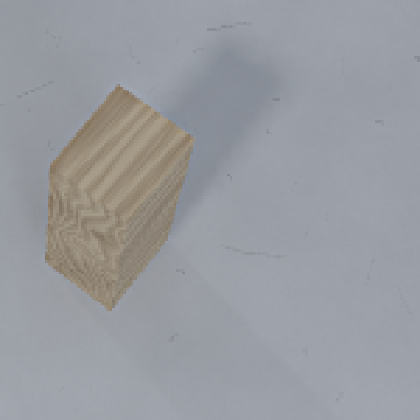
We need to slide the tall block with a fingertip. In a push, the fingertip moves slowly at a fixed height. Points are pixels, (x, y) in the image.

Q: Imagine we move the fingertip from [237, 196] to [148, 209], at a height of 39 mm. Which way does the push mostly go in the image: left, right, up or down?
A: left

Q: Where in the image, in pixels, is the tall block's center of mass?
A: [113, 205]

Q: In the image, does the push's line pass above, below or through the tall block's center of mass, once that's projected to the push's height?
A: Through it

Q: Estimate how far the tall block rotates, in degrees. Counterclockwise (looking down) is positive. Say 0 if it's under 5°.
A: 0
